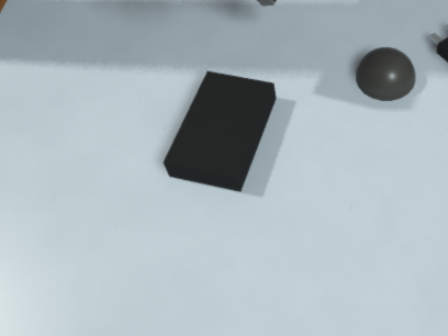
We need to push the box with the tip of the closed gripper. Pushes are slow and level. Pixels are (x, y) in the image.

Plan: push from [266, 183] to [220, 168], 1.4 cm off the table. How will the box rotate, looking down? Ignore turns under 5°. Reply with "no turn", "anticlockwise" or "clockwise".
clockwise
